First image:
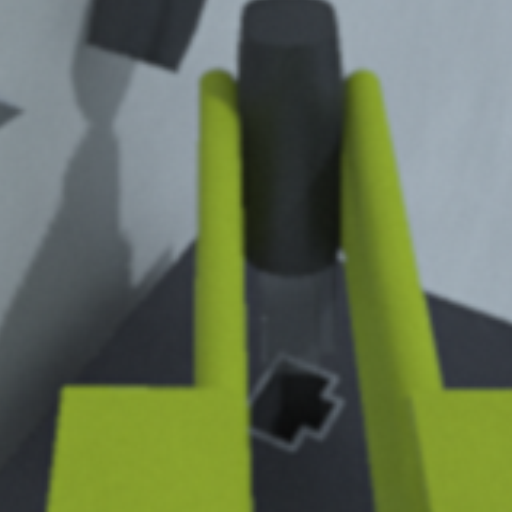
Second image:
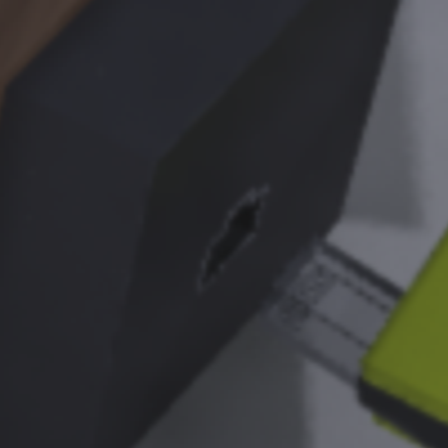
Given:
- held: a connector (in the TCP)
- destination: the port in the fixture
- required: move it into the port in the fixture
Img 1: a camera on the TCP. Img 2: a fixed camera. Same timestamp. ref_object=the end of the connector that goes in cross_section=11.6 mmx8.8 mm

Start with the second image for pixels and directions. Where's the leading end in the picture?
(286, 280)
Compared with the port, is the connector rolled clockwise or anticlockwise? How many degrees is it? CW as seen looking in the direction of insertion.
29° anticlockwise
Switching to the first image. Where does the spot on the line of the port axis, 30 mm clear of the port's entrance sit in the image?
(294, 211)
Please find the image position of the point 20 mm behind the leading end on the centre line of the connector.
(289, 205)
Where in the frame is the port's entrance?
(286, 400)
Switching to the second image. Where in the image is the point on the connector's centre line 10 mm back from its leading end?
(356, 325)
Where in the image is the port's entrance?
(231, 240)
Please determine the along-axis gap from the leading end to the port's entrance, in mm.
8.5
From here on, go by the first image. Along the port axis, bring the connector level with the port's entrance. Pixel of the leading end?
(287, 392)
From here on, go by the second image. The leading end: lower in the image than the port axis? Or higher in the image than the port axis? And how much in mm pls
1.2 mm lower
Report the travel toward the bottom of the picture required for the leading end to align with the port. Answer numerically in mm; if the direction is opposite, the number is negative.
-1.2
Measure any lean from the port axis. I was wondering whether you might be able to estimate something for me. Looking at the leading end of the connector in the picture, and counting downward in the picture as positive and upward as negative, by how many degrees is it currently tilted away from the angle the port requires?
-5°
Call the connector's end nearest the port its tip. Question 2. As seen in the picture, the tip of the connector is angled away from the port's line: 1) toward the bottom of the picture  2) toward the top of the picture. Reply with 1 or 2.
2
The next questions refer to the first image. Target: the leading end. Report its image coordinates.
(289, 342)
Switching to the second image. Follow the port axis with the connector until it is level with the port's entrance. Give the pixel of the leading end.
(225, 248)
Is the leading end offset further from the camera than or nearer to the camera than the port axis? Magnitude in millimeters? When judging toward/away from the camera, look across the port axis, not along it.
0.5 mm nearer
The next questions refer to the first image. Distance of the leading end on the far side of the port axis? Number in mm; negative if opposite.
1.3
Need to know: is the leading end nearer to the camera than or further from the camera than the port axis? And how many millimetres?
1.3 mm further
